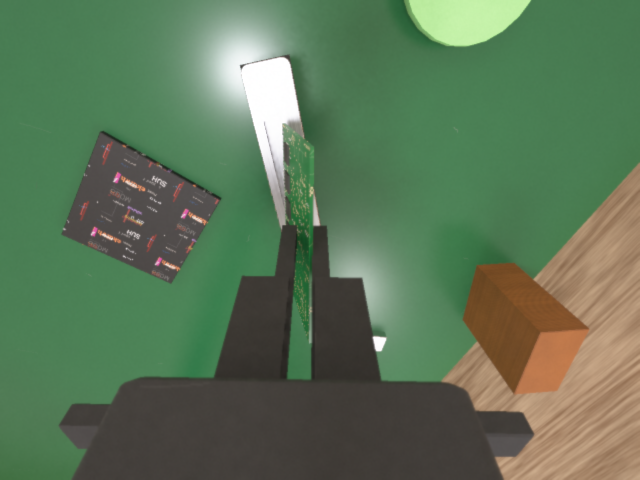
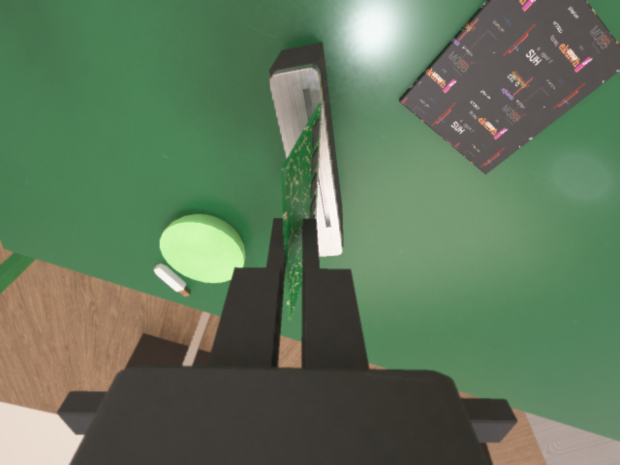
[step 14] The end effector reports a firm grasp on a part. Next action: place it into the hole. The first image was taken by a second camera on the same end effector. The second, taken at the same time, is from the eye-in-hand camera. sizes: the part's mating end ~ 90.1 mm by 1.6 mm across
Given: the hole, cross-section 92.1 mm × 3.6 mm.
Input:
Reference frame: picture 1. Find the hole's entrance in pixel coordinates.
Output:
(284, 198)

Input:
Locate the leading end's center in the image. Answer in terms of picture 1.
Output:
(285, 206)

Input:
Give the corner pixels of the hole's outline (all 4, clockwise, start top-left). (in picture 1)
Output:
(263, 122), (269, 120), (301, 259), (296, 260)

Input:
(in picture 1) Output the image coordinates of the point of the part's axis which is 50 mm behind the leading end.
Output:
(304, 246)

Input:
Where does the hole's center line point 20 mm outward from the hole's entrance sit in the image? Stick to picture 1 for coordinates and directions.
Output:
(284, 211)

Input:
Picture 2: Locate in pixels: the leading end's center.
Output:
(316, 183)

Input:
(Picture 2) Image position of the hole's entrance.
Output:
(319, 168)

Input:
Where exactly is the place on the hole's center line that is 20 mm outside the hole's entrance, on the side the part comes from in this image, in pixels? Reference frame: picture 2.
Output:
(317, 186)

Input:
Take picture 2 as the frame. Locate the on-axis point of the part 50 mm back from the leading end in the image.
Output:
(294, 242)

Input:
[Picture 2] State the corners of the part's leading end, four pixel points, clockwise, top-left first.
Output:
(318, 107), (321, 107), (315, 238), (313, 238)

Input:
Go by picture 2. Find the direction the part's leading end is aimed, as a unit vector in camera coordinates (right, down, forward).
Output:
[0.25, -0.66, 0.71]

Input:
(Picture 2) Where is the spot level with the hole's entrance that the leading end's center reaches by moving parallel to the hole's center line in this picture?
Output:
(318, 170)

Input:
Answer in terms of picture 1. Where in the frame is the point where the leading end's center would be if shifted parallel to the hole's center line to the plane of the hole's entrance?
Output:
(285, 196)

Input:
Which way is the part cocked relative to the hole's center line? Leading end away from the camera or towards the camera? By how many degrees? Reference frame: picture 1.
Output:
Away, 2°

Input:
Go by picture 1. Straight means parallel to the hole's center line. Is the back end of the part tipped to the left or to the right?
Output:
right

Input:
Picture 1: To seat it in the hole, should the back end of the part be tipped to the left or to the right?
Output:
left

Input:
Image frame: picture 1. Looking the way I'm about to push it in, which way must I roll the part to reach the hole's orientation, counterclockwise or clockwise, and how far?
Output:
Counterclockwise, 11°.

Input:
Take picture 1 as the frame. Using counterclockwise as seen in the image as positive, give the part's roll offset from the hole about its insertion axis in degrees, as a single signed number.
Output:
-11

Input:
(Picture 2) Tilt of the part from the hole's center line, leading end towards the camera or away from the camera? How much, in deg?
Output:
Towards, 2°
